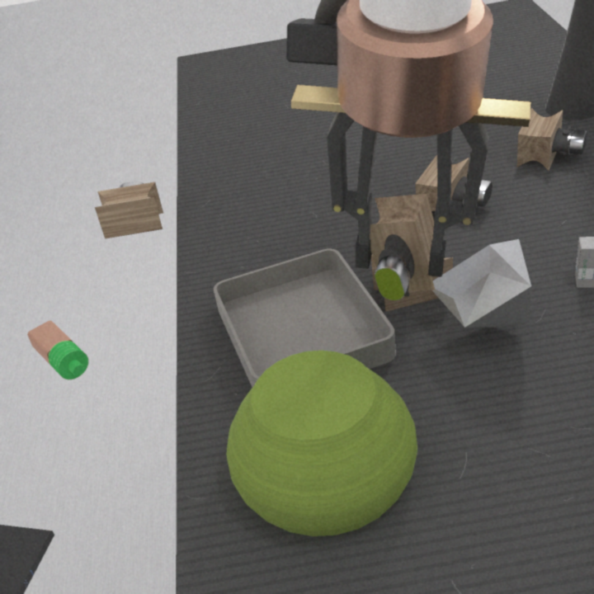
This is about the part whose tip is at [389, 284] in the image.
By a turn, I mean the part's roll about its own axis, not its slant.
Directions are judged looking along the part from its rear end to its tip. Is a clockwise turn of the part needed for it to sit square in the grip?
No
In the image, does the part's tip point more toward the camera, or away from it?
Toward
